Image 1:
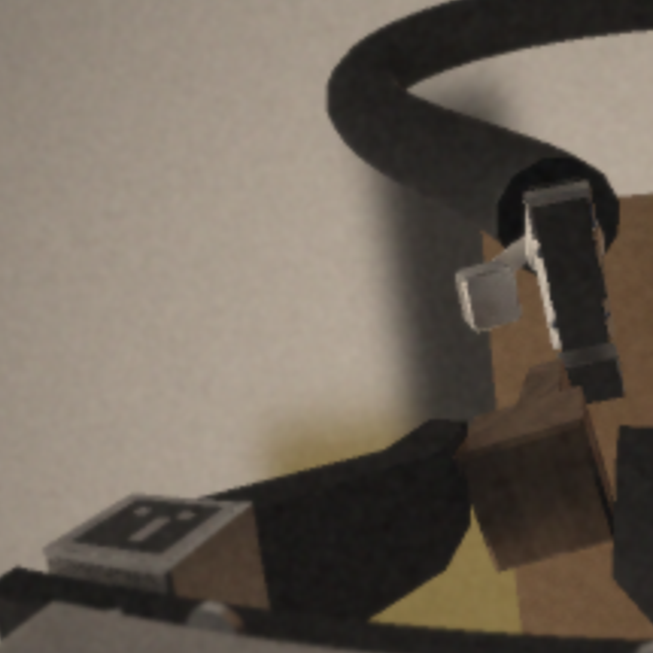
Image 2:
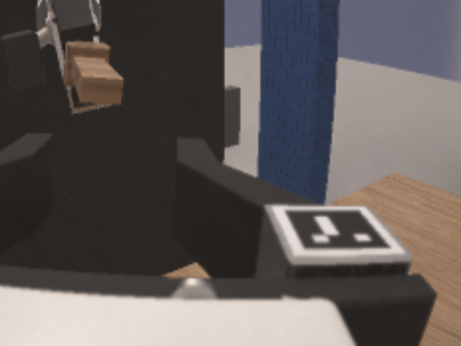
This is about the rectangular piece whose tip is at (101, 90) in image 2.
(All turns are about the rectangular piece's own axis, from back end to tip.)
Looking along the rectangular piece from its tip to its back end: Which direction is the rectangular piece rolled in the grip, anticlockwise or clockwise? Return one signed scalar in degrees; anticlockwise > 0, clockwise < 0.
-17
